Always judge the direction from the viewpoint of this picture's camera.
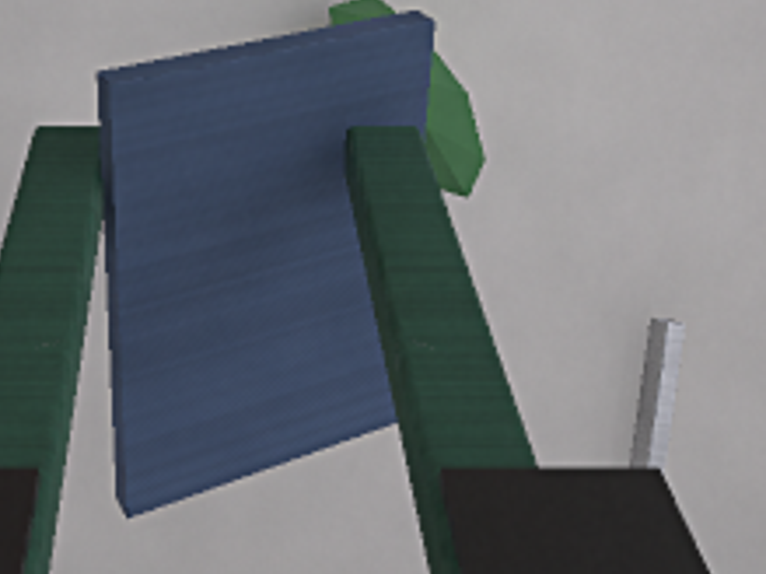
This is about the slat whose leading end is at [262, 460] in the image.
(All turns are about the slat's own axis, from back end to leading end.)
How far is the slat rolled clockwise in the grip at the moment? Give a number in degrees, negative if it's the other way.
-26
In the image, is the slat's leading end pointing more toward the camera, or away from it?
Away
